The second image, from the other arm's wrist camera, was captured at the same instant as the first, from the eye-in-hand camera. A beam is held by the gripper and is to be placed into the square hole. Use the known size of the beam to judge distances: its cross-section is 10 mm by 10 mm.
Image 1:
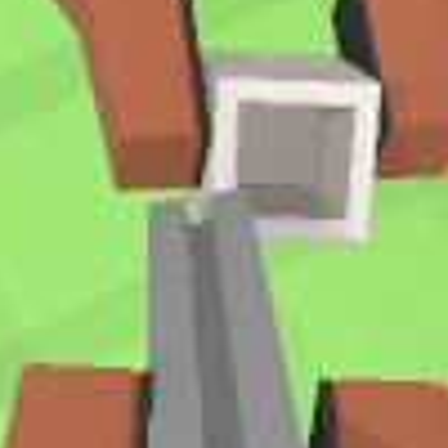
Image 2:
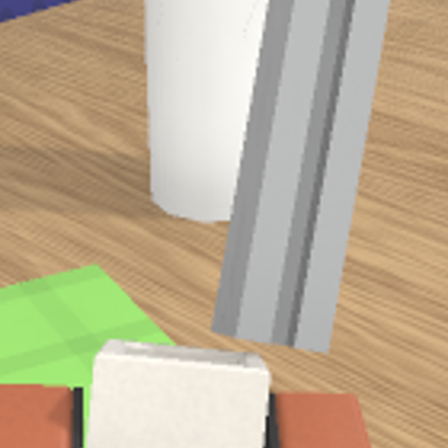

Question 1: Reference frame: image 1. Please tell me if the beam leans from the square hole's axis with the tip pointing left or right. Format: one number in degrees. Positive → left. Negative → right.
-4.2
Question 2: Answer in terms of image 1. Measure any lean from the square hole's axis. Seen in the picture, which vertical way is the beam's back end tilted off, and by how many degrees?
Down, 2.7°
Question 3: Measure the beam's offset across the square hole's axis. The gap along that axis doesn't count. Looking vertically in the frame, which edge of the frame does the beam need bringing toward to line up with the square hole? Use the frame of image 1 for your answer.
The top edge
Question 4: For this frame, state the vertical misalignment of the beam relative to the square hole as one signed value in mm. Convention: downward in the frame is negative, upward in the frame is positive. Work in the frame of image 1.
-8 mm
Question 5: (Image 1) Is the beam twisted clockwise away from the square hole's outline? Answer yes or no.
No
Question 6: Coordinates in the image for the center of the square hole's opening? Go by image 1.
[295, 162]
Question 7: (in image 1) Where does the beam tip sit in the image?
[205, 242]
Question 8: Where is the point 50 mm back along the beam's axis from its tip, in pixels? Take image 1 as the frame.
[225, 414]
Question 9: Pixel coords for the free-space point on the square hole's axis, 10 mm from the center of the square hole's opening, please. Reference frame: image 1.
[311, 180]
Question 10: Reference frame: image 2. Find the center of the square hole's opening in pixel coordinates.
[183, 353]
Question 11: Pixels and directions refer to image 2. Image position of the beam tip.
[267, 342]
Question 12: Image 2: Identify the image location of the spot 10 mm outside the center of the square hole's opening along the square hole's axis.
[193, 253]
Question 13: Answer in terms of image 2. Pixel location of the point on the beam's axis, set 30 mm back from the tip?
[316, 61]
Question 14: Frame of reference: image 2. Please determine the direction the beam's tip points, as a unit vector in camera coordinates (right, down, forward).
[-0.17, 0.99, 0.03]
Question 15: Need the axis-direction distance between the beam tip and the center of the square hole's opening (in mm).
1 mm
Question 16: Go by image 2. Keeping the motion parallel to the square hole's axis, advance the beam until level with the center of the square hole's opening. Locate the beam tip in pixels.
[266, 354]
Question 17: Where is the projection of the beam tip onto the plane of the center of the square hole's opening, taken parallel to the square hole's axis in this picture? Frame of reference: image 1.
[204, 240]
